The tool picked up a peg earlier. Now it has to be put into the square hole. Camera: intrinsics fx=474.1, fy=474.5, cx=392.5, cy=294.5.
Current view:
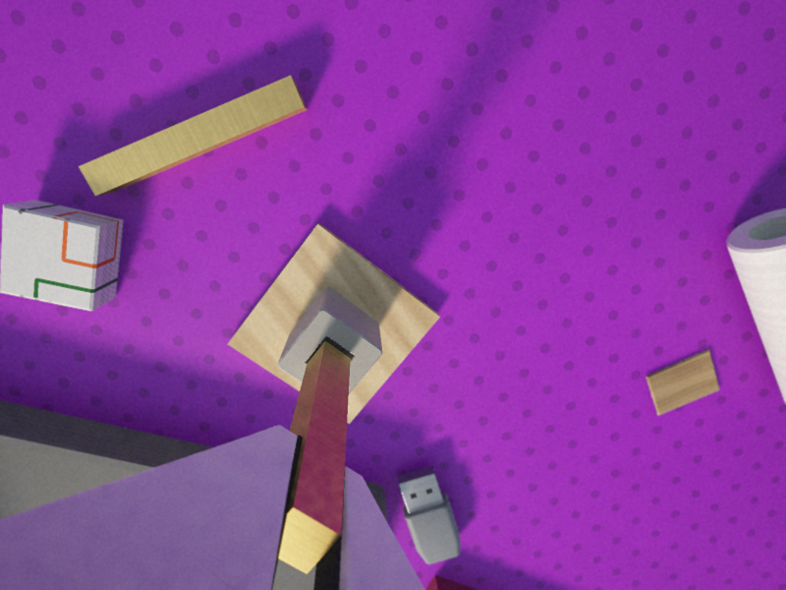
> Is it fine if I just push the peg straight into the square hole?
Yes. It's lined up and straight, so push it straight in.
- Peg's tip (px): (328, 361)
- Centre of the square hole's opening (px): (330, 359)
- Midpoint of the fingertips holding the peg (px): (314, 458)
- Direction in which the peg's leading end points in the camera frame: [-0.06, -0.28, 0.96]
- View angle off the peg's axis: 24°
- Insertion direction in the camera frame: [-0.07, -0.28, 0.96]
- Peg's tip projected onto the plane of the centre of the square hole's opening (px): (329, 358)
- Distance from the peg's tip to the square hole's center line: 0.3 mm
